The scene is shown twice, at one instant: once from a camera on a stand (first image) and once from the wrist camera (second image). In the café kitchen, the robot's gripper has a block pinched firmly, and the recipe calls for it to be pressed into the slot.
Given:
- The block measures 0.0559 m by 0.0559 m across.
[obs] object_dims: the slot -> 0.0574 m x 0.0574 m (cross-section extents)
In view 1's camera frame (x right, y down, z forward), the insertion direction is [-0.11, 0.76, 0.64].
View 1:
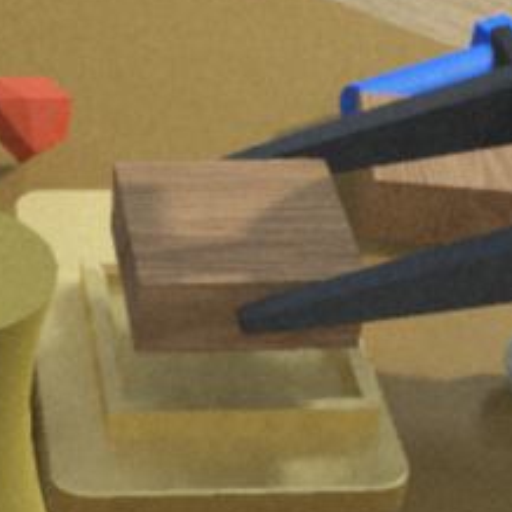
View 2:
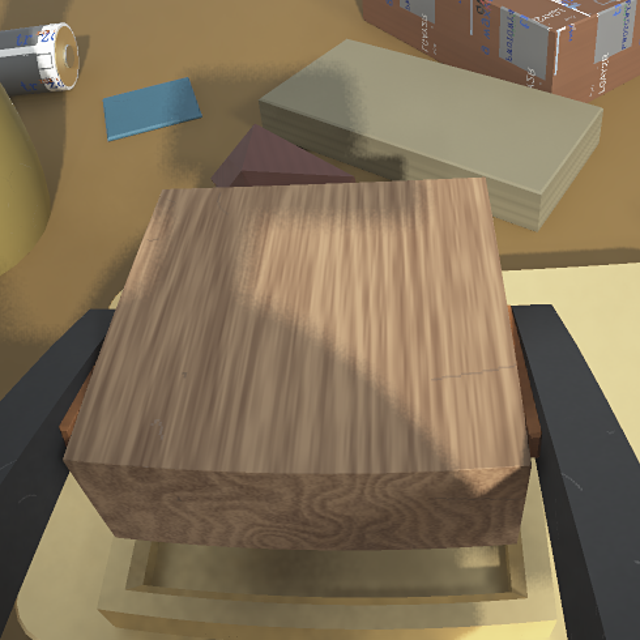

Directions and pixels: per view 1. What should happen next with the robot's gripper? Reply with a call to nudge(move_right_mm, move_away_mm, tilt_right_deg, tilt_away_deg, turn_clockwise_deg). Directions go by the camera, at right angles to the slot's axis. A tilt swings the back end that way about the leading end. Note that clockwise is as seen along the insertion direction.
nudge(0.3, 0.1, 1, 1, 0)

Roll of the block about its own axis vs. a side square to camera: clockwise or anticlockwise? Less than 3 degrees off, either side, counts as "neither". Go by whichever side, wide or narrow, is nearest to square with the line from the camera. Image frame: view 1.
Anticlockwise

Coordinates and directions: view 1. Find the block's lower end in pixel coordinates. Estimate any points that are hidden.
[229, 286]

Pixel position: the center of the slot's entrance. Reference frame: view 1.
[225, 328]

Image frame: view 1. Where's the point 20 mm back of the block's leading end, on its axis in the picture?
[236, 220]

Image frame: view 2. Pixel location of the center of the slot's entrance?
[329, 439]

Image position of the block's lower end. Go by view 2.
[321, 393]

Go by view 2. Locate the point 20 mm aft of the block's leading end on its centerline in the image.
[305, 306]

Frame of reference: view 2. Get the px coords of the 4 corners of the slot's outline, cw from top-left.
[198, 318], [483, 313], [513, 587], [138, 580]

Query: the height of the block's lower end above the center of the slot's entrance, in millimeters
13.3 mm

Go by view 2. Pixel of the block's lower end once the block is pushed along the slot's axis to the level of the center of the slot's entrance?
[329, 437]

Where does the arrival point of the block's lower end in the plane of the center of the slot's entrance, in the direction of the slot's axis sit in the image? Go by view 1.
[224, 328]

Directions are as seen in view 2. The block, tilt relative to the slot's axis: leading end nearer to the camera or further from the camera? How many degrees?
Nearer, 1 degree

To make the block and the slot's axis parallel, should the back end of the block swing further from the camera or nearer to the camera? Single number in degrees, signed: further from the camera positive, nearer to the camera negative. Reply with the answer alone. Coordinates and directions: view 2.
-1
